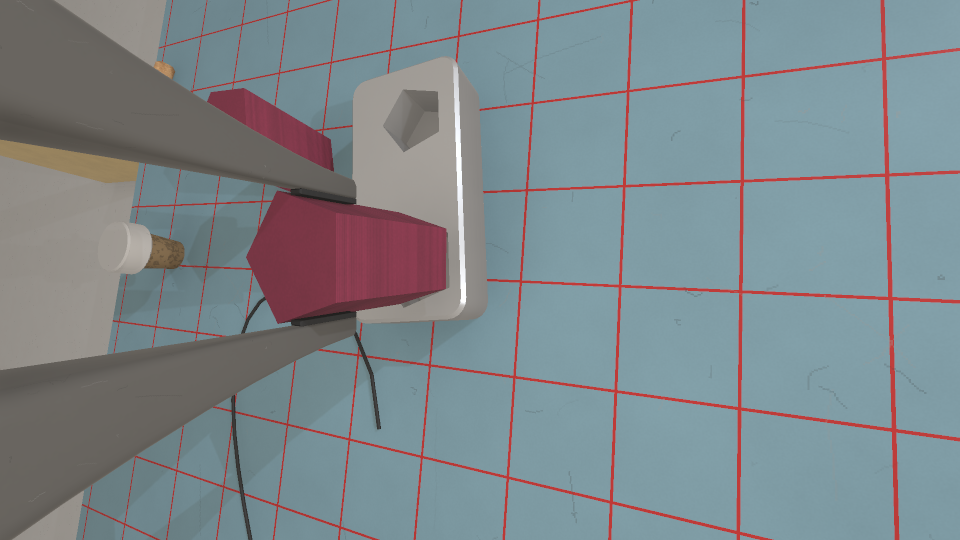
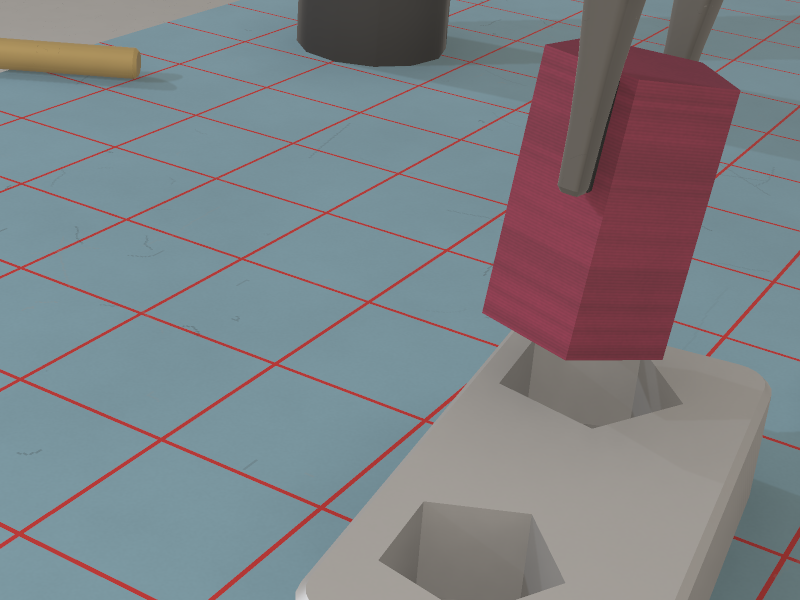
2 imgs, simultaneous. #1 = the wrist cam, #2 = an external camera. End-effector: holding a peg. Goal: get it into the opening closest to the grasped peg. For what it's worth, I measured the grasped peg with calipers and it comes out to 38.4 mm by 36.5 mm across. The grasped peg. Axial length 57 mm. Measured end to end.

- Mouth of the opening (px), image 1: (415, 263)
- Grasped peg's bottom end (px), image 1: (411, 258)
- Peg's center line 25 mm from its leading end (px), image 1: (370, 258)
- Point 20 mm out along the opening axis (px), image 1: (389, 256)
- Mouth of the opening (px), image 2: (590, 378)
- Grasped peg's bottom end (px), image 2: (574, 326)
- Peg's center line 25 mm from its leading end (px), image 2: (603, 215)
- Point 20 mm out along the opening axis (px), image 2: (602, 295)
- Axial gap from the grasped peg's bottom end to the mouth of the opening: 11 mm
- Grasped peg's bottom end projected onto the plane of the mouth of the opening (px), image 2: (567, 372)
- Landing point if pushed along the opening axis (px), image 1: (425, 262)
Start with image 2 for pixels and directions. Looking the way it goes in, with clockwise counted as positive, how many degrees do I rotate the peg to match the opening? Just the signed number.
-7
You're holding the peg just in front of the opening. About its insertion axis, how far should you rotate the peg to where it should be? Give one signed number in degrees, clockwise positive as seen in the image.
-7°
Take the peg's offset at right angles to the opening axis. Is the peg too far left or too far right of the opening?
left
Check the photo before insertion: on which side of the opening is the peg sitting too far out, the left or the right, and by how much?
The left, 5 mm
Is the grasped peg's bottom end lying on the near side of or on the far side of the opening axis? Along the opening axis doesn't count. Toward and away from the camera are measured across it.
Far side
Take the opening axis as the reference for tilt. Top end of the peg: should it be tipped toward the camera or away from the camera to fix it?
toward
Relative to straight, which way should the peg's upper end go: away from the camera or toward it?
Its upper end should go toward the camera.
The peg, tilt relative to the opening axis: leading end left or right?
Left
